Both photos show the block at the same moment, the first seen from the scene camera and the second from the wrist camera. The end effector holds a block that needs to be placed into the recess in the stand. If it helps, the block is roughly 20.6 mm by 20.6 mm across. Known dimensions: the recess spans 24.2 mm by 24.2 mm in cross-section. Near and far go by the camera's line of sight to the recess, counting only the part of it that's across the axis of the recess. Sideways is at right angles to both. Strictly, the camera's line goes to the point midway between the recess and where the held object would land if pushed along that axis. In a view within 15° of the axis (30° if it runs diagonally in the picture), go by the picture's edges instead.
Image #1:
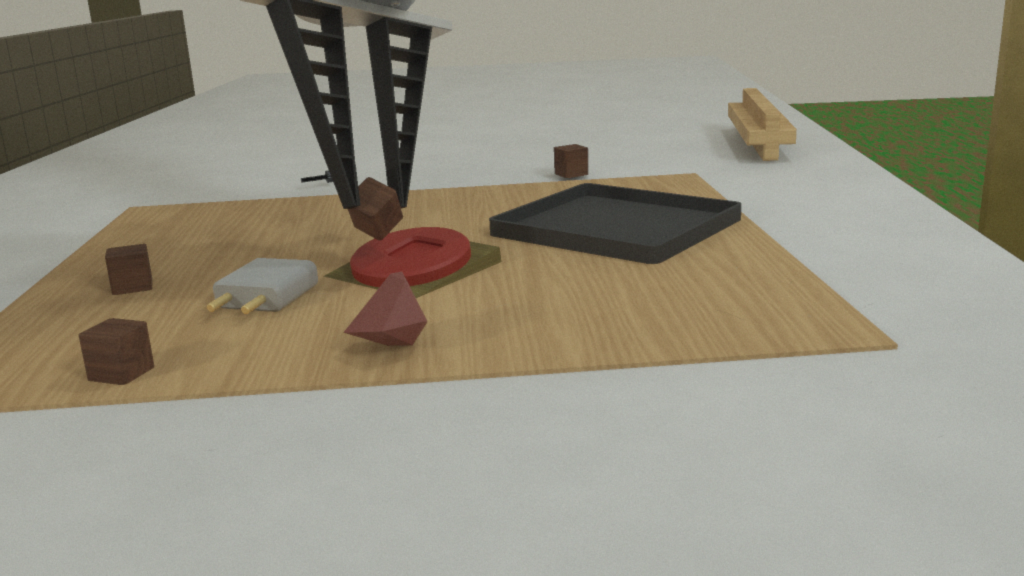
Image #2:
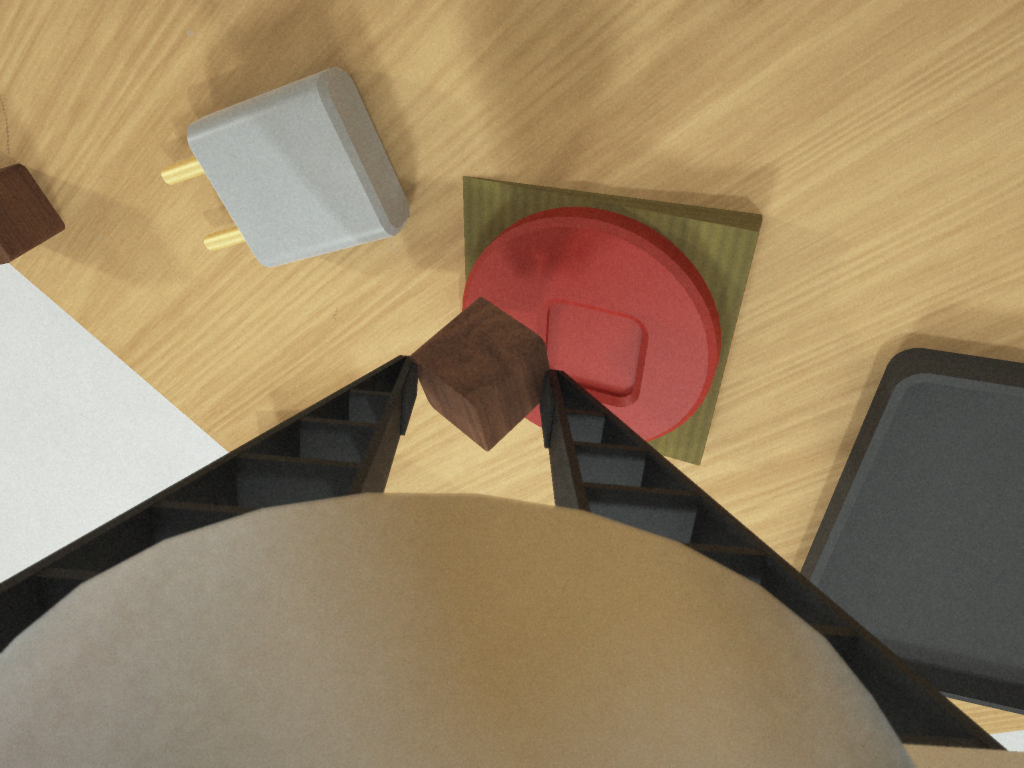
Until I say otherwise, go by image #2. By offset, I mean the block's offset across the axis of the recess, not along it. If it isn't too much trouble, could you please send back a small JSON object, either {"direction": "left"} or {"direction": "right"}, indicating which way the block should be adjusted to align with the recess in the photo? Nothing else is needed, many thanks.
{"direction": "right"}

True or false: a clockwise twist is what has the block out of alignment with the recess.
True

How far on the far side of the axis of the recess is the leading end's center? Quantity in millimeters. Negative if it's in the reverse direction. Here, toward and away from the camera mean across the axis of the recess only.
-5.9

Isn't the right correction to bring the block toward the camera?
No

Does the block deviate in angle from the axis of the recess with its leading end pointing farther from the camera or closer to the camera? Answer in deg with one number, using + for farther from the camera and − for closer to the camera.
-27

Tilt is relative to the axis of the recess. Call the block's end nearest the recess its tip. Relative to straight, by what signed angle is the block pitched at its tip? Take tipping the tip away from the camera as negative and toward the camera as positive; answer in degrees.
+27°
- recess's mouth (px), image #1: [415, 247]
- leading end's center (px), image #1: [378, 221]
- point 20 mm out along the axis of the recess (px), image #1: [408, 213]
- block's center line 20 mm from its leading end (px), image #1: [370, 197]
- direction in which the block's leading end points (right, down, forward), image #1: [0.10, 0.56, 0.82]
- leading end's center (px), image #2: [516, 344]
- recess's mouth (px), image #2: [588, 354]
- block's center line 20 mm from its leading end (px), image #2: [452, 402]
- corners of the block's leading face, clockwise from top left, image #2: [477, 293], [544, 338], [554, 394], [492, 350]
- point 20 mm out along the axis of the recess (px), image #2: [562, 401]
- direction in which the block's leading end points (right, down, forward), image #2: [0.69, -0.65, 0.32]
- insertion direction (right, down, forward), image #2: [0.37, -0.58, 0.73]
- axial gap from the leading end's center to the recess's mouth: 18.9 mm
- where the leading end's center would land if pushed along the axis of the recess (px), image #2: [545, 304]
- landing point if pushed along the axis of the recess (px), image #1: [384, 252]

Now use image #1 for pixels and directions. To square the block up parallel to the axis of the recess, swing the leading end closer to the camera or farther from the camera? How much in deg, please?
closer, 30°

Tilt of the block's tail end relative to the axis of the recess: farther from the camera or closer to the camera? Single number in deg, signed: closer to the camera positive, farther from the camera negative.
30
